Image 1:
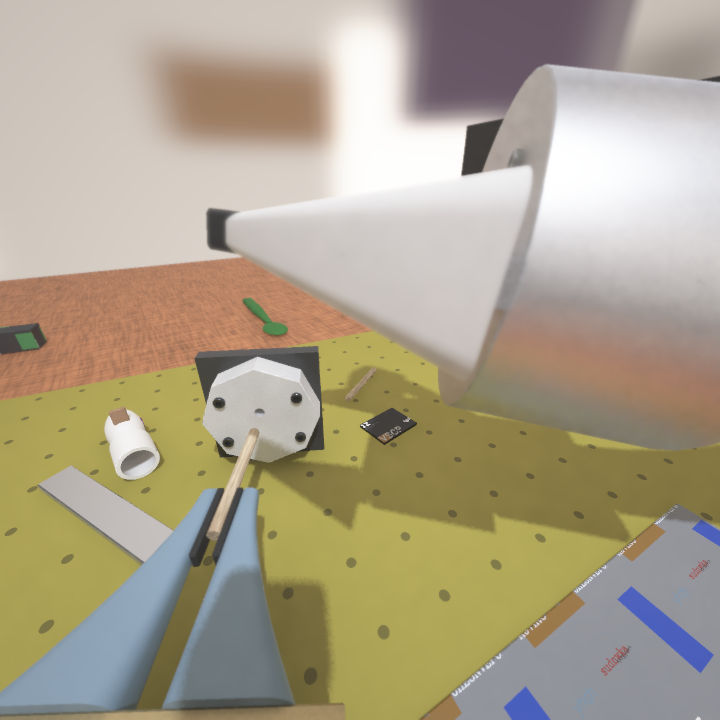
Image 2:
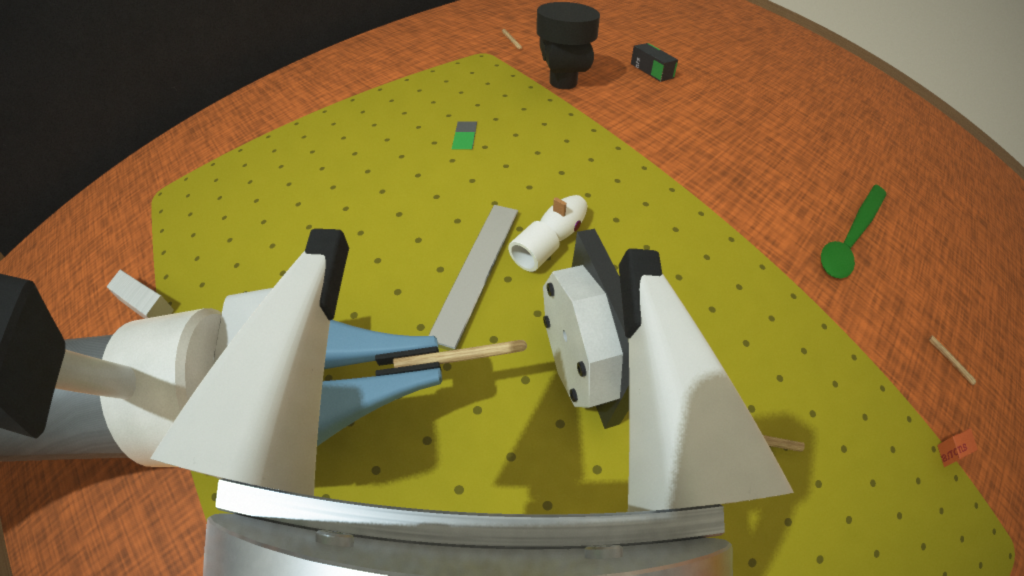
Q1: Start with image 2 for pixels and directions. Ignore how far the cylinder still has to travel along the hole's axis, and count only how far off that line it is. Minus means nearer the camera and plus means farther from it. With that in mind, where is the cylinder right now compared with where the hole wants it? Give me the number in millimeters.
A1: -2.3 mm

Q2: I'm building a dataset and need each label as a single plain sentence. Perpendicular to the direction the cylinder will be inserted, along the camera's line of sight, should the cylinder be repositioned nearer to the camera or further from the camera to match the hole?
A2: It should be repositioned further from the camera.

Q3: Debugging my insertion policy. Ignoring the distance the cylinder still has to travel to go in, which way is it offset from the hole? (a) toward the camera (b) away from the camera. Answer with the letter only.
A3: a

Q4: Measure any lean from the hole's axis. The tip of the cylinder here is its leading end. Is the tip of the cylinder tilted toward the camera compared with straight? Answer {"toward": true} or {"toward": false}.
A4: {"toward": true}

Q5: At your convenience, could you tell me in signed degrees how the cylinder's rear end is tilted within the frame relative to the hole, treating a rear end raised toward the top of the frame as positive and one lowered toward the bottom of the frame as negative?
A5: +4°

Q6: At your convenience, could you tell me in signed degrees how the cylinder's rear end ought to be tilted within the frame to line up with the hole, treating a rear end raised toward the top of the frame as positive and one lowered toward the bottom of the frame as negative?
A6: -4°

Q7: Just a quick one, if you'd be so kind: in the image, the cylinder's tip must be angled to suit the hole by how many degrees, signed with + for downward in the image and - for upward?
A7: -4°
